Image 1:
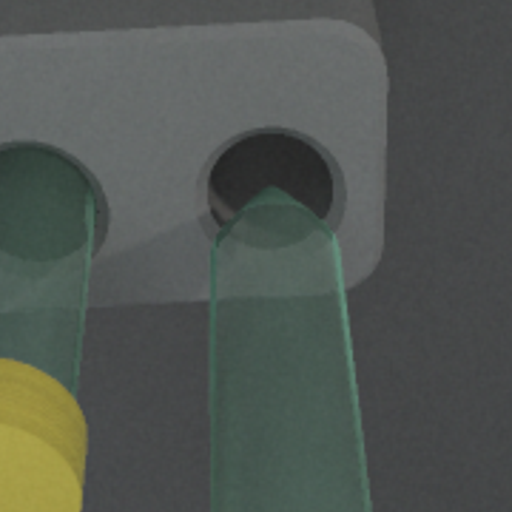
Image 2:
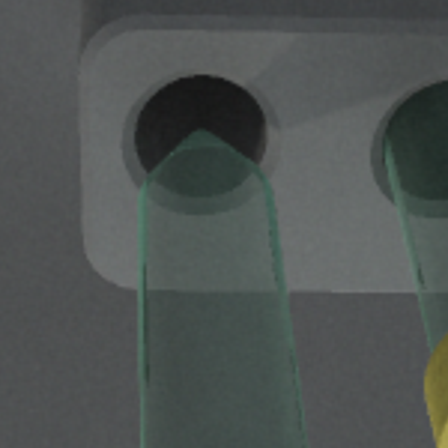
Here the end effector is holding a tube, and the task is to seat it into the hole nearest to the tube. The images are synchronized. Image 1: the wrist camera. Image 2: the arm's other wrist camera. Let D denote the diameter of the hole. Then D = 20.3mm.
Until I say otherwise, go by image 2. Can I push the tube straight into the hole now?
Yes. It's lined up and straight, so push it straight in.
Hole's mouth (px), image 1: [270, 199]
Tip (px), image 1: [271, 200]
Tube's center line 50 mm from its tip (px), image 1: [283, 396]
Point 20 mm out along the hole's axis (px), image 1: [275, 269]
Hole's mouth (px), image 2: [201, 145]
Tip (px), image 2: [201, 145]
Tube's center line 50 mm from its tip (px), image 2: [216, 350]
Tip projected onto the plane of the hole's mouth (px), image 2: [201, 144]
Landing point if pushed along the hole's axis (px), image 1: [271, 200]
